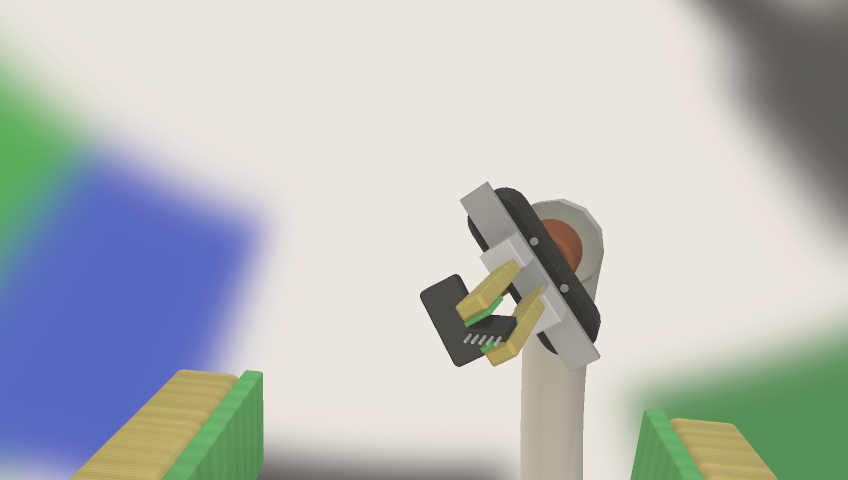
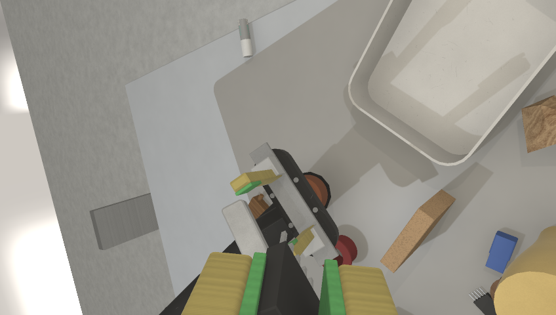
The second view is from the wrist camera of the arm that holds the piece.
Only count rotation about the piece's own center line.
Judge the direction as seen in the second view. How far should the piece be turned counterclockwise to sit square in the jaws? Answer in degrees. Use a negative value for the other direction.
-31
